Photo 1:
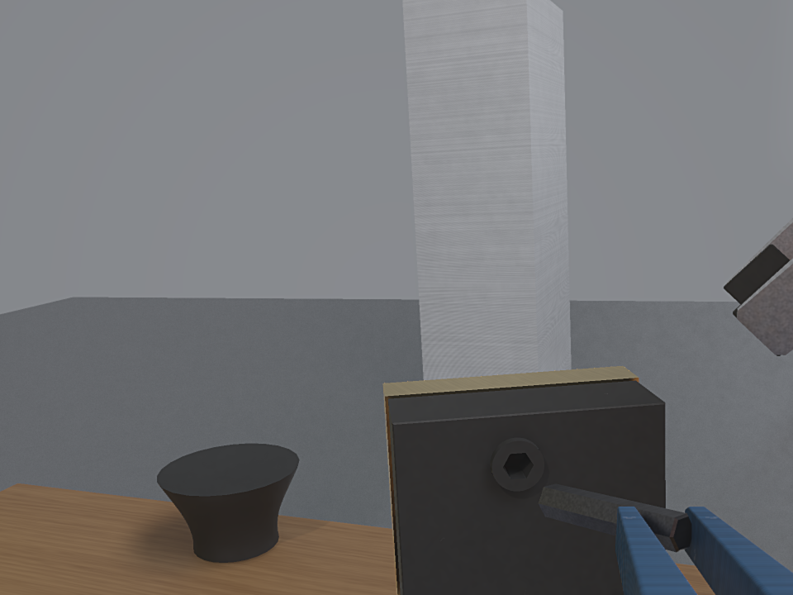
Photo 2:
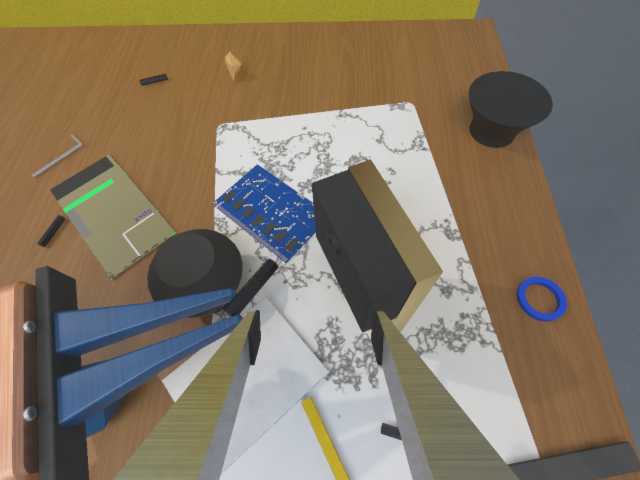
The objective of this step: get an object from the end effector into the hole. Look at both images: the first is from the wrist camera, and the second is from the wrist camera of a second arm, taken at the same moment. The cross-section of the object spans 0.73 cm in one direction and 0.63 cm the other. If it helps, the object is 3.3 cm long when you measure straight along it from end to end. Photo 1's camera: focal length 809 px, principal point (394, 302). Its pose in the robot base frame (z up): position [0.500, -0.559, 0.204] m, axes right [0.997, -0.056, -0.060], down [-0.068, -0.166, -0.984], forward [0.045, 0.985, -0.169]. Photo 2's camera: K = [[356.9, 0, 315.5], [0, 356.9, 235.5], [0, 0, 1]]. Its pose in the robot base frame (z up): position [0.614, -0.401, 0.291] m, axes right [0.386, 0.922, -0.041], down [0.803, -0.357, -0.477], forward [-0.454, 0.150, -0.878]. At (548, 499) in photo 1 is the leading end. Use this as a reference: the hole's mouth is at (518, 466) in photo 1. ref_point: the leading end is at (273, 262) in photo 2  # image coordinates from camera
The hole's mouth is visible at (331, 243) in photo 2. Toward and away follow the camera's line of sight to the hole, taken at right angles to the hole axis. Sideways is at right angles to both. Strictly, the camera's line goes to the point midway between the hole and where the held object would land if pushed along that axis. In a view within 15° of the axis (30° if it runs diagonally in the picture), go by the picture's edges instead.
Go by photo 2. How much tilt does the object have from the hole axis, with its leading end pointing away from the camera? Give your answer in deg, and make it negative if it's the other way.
22
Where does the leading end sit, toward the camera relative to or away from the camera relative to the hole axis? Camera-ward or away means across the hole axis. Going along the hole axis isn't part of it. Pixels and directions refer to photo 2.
Toward
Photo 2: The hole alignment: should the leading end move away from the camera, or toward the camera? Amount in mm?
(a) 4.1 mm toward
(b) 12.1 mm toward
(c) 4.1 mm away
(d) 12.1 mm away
c
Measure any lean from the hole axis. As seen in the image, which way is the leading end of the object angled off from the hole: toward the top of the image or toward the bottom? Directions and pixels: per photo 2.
top
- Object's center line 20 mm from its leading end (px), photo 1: (625, 518)
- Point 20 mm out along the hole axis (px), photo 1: (536, 498)
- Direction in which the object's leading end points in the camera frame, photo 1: [-0.59, 0.01, 0.81]
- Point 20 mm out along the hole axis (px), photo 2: (294, 258)
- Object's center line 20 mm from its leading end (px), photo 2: (246, 293)
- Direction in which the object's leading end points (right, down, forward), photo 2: [0.56, -0.68, 0.47]
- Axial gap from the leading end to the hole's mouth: 31.0 mm
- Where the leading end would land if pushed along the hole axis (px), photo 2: (331, 240)
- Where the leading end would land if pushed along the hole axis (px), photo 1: (518, 449)
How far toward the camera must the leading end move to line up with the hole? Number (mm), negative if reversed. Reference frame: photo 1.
-3.9
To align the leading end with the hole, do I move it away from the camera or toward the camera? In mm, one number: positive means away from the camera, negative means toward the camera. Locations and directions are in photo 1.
3.9
